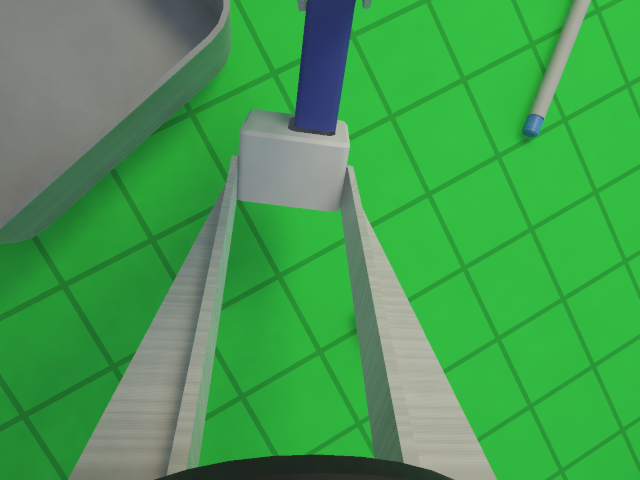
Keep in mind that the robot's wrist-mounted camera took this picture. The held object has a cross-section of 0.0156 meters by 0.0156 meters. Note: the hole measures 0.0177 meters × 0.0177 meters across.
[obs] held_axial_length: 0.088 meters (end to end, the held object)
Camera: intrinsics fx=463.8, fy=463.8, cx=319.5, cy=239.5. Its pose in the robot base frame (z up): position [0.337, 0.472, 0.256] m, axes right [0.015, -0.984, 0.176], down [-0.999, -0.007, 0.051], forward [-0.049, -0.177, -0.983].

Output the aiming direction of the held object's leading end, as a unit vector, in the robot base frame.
[-0.87, 0.03, -0.49]
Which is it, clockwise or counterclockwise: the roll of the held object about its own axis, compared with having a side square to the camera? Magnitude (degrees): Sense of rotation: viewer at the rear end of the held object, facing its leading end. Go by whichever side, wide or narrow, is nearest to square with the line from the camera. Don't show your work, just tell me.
counterclockwise, 1.2°
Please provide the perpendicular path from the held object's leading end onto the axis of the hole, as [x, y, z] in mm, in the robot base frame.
[0.2, 0.9, -0.3]
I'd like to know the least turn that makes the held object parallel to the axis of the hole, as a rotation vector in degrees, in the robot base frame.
[0, 0, 0]
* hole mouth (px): [312, 126]
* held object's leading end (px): [315, 123]
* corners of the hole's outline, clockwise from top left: [290, 116], [334, 122], [335, 136], [287, 130]
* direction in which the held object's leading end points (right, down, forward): [-0.13, 0.85, 0.52]
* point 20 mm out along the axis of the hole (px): [319, 71]
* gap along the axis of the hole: 1 mm
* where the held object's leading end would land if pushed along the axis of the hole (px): [314, 126]
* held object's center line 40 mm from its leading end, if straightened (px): [330, 5]
